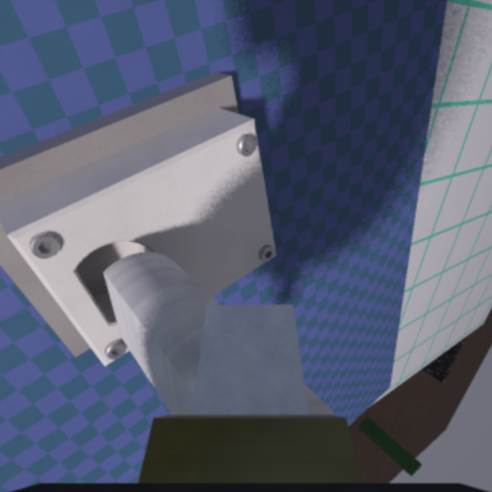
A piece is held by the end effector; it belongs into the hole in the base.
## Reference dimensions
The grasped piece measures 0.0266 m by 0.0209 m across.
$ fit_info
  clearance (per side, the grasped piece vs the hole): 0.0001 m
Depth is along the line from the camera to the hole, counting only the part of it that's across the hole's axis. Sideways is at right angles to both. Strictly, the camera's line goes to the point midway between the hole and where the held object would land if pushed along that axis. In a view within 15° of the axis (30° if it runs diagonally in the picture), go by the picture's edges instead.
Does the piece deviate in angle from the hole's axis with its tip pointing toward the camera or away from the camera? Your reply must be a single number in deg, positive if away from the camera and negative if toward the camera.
1

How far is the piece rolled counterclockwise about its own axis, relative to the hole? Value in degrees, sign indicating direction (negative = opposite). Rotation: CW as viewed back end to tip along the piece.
-12

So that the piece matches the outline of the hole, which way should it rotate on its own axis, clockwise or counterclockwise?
counterclockwise
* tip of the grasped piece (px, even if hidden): (138, 294)
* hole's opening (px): (119, 285)
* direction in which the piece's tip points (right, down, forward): [-0.59, -0.46, 0.67]
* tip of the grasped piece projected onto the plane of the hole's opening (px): (126, 280)
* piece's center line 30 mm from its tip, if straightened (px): (192, 359)
